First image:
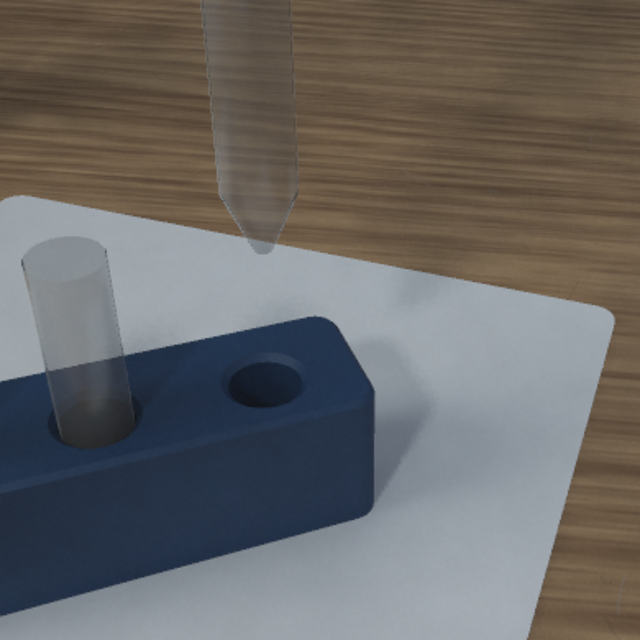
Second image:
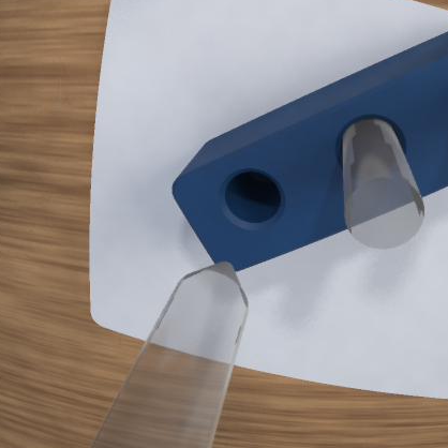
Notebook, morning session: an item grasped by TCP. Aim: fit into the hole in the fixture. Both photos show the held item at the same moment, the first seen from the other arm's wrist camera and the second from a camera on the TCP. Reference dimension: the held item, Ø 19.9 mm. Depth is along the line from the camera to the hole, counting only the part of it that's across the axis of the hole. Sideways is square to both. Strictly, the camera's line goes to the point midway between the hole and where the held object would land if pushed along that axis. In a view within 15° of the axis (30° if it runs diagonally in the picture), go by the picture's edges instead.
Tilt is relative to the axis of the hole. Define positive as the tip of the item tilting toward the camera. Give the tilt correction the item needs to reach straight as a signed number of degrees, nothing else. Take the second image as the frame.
2
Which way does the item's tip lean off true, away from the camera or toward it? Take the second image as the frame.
Away
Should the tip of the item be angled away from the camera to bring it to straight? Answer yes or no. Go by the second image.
no
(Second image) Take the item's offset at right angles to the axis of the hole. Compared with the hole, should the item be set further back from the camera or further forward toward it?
Further forward
